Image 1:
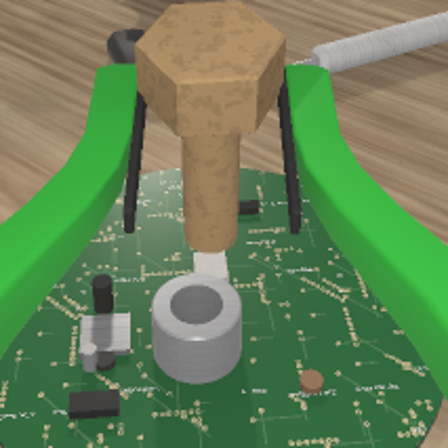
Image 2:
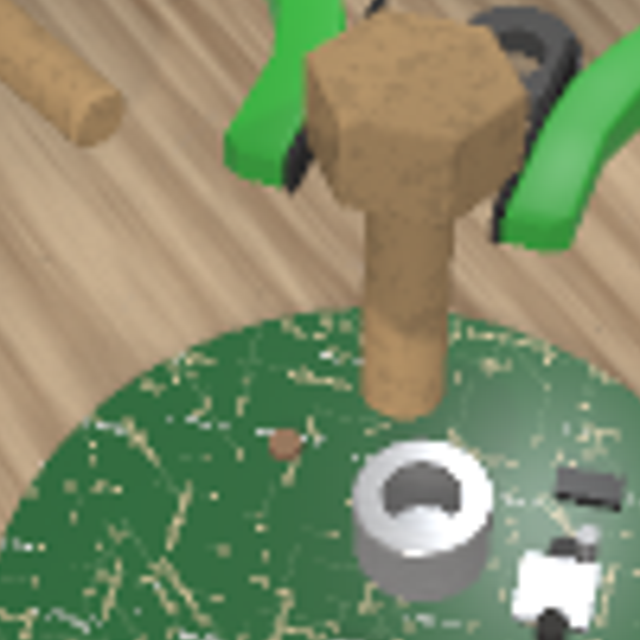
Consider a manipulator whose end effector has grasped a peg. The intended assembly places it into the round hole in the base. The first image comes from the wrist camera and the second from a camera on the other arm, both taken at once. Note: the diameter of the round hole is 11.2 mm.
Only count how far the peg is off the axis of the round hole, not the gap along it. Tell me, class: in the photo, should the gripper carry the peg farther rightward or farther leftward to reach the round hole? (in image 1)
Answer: It should carry it farther leftward.
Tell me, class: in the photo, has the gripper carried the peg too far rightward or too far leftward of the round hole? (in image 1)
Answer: It has carried it too far rightward.
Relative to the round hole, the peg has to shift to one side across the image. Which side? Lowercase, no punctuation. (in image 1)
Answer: left
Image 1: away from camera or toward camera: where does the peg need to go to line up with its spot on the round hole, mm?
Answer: away from camera, 2 mm
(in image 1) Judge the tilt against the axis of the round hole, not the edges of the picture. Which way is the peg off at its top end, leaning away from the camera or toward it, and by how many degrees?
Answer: Toward the camera, 10°
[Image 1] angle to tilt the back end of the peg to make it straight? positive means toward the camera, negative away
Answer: -10°
